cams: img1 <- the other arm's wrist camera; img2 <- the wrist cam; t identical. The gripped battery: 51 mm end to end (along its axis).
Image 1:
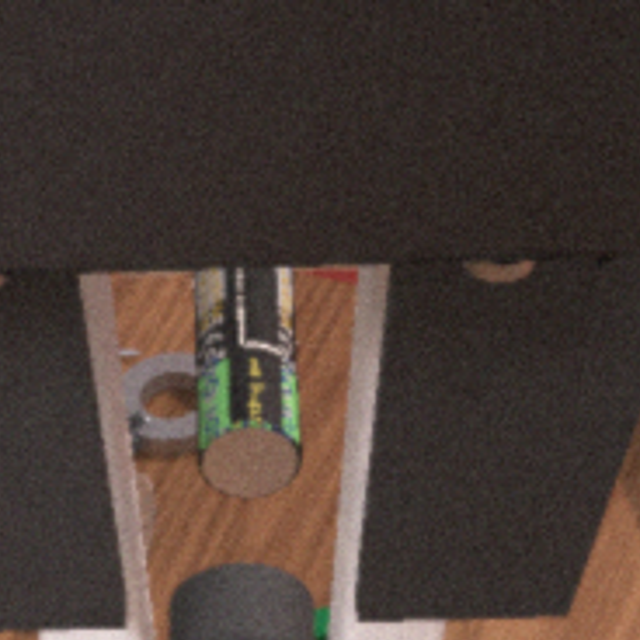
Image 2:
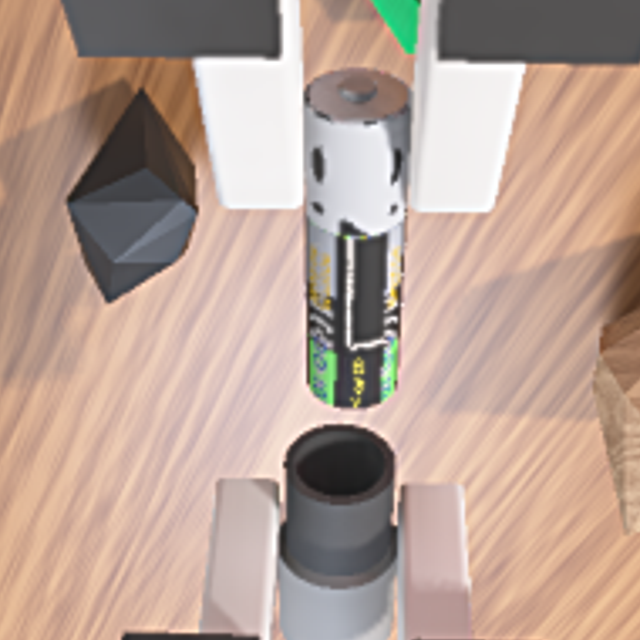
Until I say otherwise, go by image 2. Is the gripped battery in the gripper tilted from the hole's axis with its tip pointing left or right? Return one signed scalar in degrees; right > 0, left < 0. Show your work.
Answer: Tip at [352, 380]
50 mm back along its center line: [358, 93]
If it were straight, that would be at [361, 93]
The difference has a component of 3.3 px left
At about 7.76 px/mm, that's 3.3 / 7.76 = 0.4 mm
Its tail end leans asin(0.4 / 50) = 0° that way
Answer: 0
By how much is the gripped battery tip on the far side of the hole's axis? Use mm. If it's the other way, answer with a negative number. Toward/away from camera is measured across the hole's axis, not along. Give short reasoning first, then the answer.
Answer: Image 2: tip at [352, 380], hole at [340, 463]
Image 1: tip at [249, 463], hole at [241, 610]
Let g be the gap along the axis, d the offset away from image 2's camera, and s the offset to the right in image 2
s ≈ 1.6 mm
In image 2 it looks 13.1 mm out along the axis: 0.69 g + 0.72 d = 13.1
In image 1 it looks 18.8 mm out along the axis: 0.81 g - 0.59 d = 18.8
Solving: g = 21.5 mm, d = -2.4 mm
Answer: -2.4
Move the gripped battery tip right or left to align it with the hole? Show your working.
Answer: Tip at [352, 380], hole at [340, 463]
Gap along the axis ≈ 21.5 mm
Pushed straight in, it lands at [349, 473]
Its miss has a component of 9.4 px right
Scale that way ≈ 5.86 px/mm
Offset = 9.4 / 5.86 = 1.6 mm
Answer: left
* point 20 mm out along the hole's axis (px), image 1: [238, 486]
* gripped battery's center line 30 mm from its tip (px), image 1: [243, 291]
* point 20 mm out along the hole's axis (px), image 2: [342, 376]
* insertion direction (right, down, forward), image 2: [-0.01, 0.69, 0.73]
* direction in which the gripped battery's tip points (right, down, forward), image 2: [-0.01, 0.69, 0.73]
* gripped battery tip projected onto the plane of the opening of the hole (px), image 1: [253, 598]
